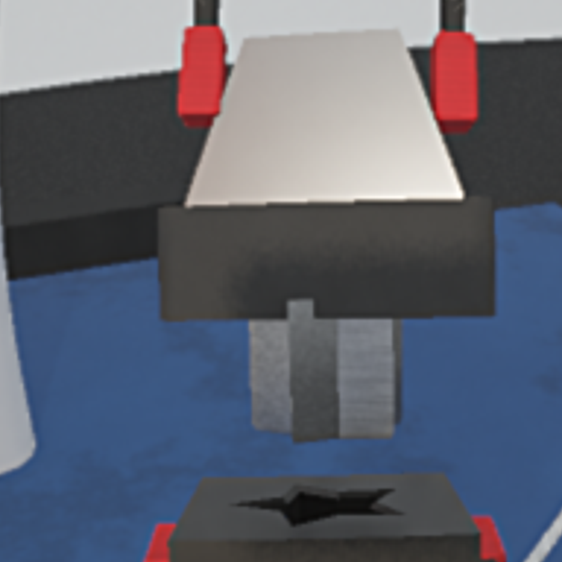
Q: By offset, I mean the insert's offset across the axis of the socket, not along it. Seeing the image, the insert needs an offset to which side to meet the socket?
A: The left
